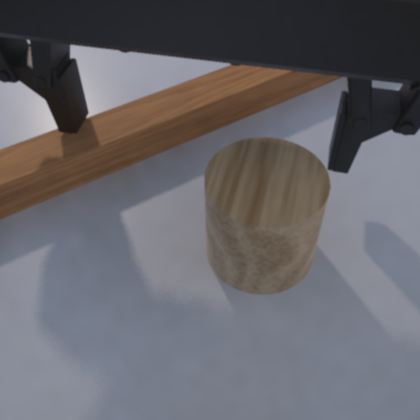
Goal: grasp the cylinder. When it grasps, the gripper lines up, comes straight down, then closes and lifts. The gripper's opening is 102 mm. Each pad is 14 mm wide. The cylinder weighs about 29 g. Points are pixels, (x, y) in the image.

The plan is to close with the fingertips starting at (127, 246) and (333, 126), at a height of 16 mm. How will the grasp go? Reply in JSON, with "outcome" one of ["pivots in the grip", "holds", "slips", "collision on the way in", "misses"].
{"outcome": "slips"}
